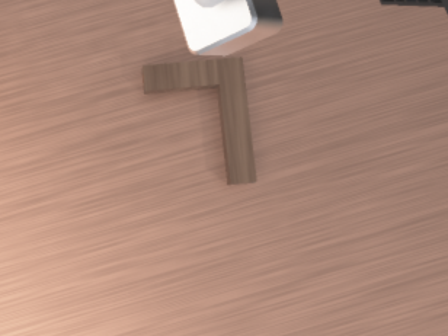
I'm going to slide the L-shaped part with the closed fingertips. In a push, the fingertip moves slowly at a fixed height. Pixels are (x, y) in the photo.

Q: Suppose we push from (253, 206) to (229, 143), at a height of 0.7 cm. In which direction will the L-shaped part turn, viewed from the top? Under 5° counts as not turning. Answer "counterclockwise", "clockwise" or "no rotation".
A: no rotation
